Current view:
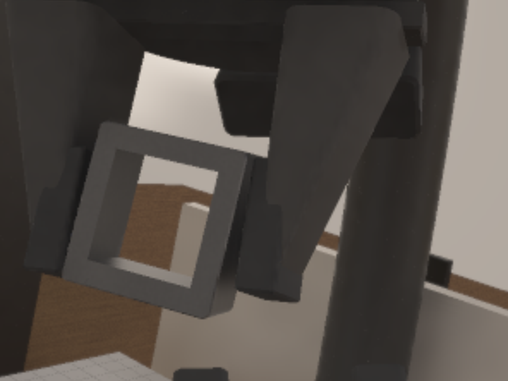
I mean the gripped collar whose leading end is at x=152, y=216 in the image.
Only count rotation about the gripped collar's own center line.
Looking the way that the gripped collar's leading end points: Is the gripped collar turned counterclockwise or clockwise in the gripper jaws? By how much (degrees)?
Counterclockwise, 8.6 degrees
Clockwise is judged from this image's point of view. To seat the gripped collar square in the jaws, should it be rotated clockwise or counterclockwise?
Counterclockwise
